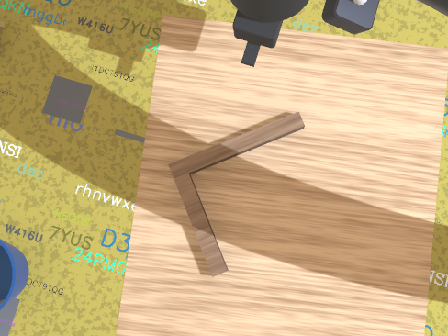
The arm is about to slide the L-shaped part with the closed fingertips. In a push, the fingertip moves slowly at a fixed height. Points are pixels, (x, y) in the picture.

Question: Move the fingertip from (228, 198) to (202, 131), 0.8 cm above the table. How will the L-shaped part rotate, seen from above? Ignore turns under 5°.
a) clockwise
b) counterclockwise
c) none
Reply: c
